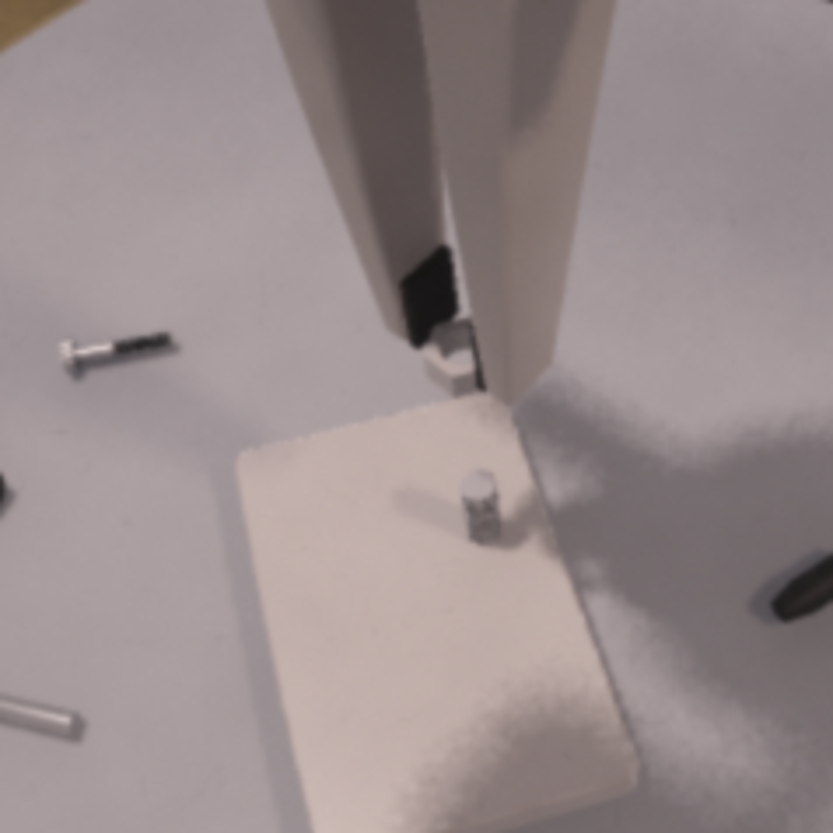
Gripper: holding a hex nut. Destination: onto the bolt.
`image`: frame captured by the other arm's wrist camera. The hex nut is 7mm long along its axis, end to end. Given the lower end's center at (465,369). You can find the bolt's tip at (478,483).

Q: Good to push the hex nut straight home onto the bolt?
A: Yes. It's lined up and straight, so slide it straight on.
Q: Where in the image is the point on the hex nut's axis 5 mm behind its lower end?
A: (463,352)
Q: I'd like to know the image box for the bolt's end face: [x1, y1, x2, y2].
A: [460, 469, 496, 499]
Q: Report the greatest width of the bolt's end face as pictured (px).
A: 36 px
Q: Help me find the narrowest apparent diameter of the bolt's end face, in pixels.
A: 30 px
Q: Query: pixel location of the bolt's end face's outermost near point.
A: (480,499)
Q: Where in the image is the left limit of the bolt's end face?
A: (460,486)
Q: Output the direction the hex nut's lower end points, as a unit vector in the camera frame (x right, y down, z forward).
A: [-0.02, 0.64, 0.77]
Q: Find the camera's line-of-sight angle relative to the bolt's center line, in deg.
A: 33.7°
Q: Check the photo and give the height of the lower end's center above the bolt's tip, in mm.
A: 39 mm
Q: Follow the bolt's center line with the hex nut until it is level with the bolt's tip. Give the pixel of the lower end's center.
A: (478,483)
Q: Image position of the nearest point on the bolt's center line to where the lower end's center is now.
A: (465,369)
